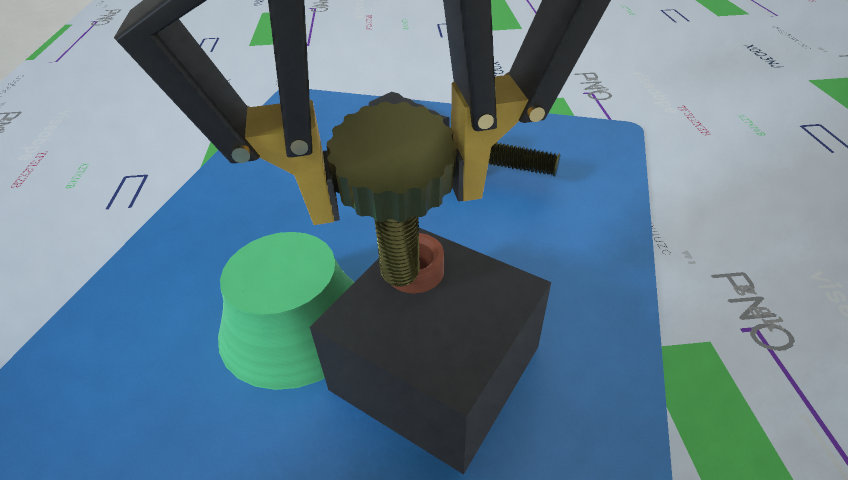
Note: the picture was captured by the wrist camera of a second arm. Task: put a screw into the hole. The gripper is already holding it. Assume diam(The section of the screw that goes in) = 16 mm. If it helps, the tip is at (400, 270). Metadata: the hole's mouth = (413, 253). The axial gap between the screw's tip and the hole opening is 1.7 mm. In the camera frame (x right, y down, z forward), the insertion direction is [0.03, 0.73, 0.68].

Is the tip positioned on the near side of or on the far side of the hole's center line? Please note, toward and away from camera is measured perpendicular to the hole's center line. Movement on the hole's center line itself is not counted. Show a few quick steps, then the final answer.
Tip at (400, 270), hole at (413, 253)
Gap along the axis ≈ 1.7 mm
Pushed straight in, it lands at (400, 273)
Its miss has a component of 19.3 px to the near side
Scale that way ≈ 1.71 px/mm
Offset = 19.3 / 1.71 = 11.3 mm
=> near side
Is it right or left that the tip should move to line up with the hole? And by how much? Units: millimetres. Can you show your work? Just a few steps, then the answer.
Tip at (400, 270), hole at (413, 253)
Gap along the axis ≈ 1.7 mm
Pushed straight in, it lands at (400, 273)
Its miss has a component of 15.2 px left
Scale that way ≈ 2.4 px/mm
Offset = 15.2 / 2.4 = 6.3 mm
=> right, 6.3 mm
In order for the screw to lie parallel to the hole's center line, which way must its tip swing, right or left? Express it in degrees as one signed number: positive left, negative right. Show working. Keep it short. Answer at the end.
Tip at (400, 270)
50 mm back along its center line: (394, 190)
If it were straight, that would be at (390, 169)
The difference has a component of 2.8 px right
At about 3.0 px/mm, that's 2.8 / 3.0 = 0.9 mm
Its upper end leans asin(0.9 / 50) = 1° that way, so its tip points left
=> -1
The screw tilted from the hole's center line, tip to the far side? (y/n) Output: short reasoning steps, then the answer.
If it were straight, the screw would be seen about 44° from end-on
It's seen about 32° from end-on
Its upper end leans 44 - 32 = 12° to the near side, so its tip points to the far side
=> yes
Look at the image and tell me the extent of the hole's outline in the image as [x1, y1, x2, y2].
[394, 239, 433, 267]
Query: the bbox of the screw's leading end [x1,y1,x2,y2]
[382, 255, 417, 286]
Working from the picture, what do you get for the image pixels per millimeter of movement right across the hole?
2.4
